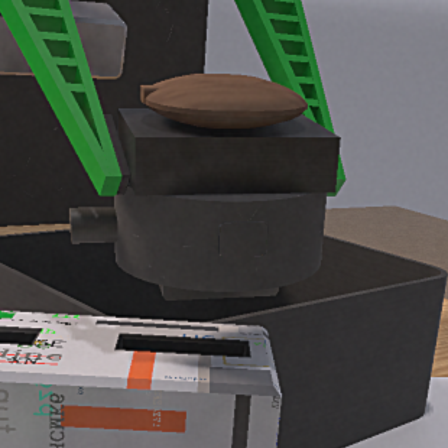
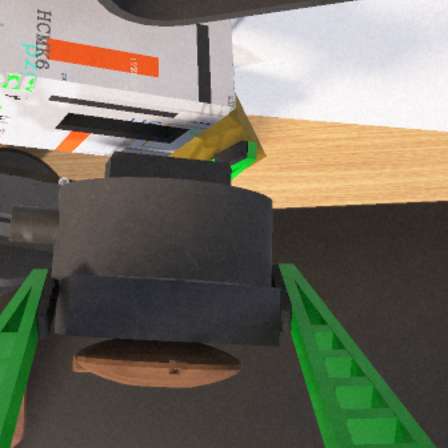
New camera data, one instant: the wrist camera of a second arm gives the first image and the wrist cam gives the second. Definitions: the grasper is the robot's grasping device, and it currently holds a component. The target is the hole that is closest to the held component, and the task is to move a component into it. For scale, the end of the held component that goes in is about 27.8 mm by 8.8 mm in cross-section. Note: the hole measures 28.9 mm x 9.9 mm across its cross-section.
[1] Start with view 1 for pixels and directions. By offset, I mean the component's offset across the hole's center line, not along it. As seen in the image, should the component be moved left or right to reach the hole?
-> Left

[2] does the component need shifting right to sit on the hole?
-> no

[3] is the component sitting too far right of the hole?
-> yes

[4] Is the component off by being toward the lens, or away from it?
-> Away from the lens, 11 mm.

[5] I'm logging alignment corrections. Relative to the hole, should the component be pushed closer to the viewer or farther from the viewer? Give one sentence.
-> It should be pushed closer to the viewer.

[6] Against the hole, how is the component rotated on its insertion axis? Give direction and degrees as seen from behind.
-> Anticlockwise 11.4°

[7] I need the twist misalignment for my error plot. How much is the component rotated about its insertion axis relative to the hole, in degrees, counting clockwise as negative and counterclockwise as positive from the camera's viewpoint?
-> 11.4°

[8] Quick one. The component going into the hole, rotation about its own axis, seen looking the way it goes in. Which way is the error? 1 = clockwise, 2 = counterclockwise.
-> 2

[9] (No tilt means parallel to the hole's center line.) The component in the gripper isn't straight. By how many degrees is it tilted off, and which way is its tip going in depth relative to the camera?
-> 5.4°, tip away from the camera

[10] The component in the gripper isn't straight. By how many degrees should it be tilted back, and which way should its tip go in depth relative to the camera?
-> 5.4°, tip toward the camera

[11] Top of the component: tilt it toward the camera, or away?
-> Away

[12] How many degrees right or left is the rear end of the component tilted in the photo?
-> 1.9° left.

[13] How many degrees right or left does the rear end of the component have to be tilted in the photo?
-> 1.9° right.

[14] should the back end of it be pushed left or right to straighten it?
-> right

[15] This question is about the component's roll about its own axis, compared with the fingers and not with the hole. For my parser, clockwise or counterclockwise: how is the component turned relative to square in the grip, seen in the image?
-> clockwise
